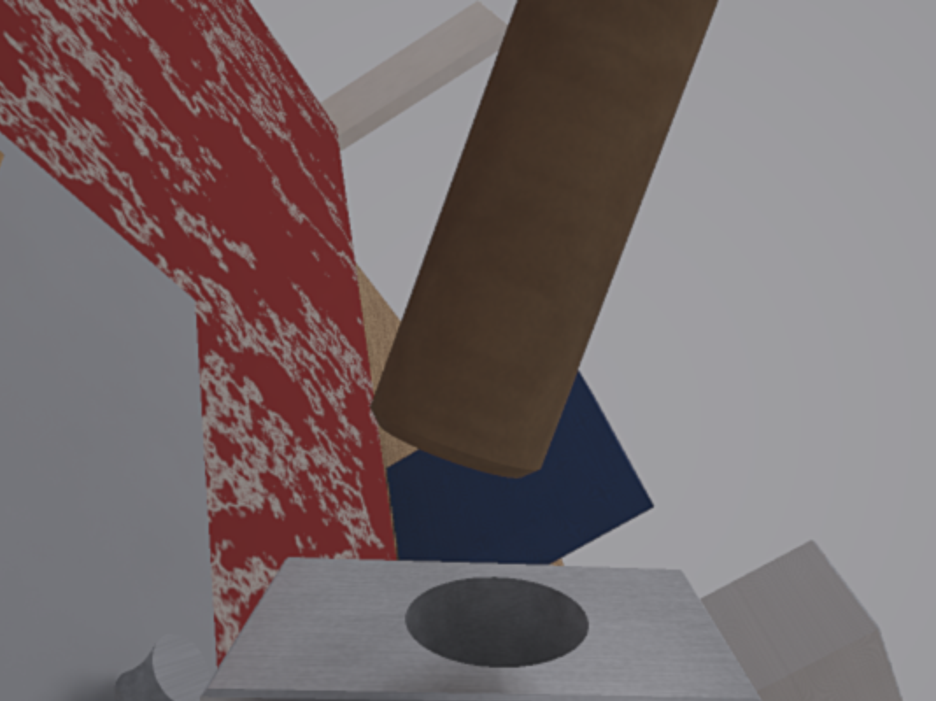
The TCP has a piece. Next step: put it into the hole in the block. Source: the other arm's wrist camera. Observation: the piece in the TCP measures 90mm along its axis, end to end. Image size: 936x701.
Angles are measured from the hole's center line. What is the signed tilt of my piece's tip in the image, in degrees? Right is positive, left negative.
-18°
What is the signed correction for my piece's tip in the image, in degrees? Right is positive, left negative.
18°
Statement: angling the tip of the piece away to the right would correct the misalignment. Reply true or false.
true
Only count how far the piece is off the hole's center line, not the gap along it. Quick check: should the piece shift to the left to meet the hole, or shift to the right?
It should shift to the right.
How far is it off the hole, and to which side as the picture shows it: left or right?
7 mm to the left
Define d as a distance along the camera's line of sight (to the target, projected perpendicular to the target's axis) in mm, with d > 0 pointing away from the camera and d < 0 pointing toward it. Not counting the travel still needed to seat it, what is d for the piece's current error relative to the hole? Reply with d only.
6
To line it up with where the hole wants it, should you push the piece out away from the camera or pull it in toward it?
Pull in
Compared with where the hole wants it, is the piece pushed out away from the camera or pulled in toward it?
Pushed out
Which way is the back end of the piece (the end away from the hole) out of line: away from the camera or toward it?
Away from the camera
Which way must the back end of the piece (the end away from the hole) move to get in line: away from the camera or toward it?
Toward it
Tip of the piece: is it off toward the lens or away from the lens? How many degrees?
Toward the lens, 8°
